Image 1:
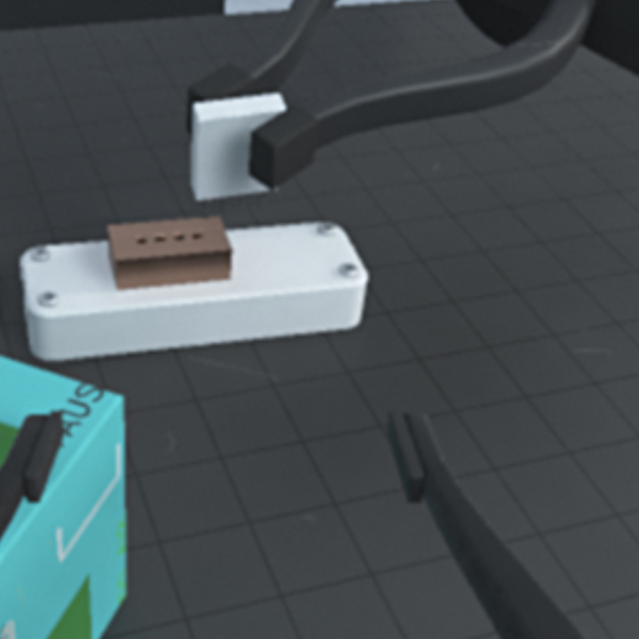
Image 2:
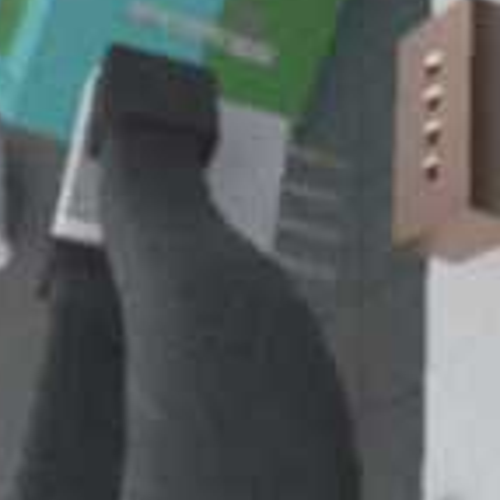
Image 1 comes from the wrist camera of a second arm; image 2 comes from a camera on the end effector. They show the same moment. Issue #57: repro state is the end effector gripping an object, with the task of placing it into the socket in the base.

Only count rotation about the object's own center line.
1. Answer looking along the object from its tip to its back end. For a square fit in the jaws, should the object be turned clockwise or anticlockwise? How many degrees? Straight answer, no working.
Clockwise, 31 deg
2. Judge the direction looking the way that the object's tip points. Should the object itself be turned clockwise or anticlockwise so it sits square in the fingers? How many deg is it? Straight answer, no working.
Anticlockwise, 31 deg
